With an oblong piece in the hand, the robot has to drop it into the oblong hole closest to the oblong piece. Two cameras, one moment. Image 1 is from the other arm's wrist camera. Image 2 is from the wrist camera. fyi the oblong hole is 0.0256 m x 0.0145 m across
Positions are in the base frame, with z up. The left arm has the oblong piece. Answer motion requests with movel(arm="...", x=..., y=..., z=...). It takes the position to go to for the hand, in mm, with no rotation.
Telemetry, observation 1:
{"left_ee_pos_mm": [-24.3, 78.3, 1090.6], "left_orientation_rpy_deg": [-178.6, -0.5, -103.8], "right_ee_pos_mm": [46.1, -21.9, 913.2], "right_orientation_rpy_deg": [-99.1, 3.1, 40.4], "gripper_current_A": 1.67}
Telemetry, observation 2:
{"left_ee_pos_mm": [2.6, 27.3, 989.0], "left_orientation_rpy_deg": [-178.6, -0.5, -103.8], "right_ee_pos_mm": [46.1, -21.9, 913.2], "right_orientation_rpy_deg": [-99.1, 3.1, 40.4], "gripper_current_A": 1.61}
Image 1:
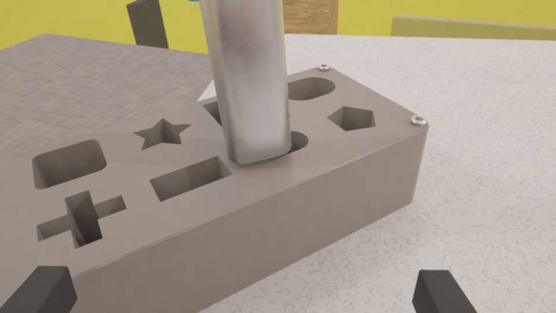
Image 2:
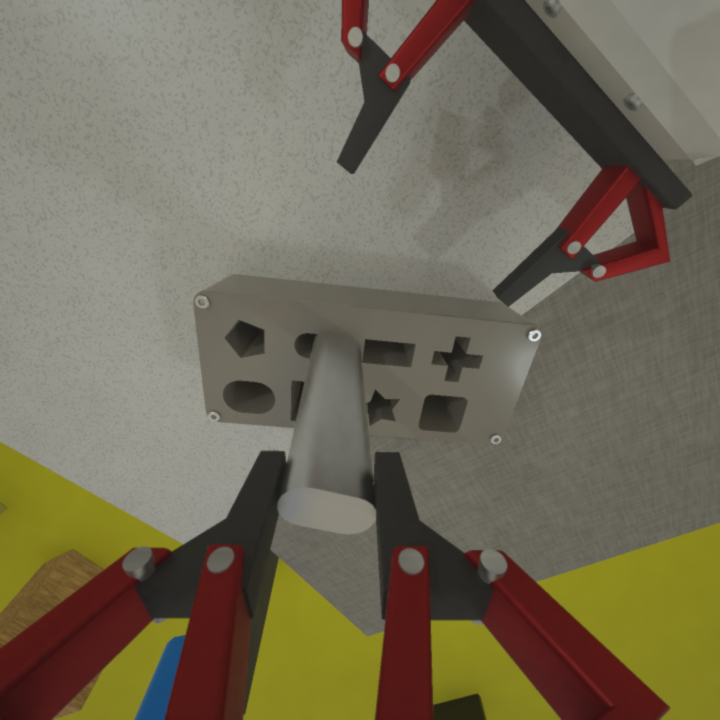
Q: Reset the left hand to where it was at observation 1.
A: movel(arm="left", x=-24.3, y=78.3, z=1090.6)
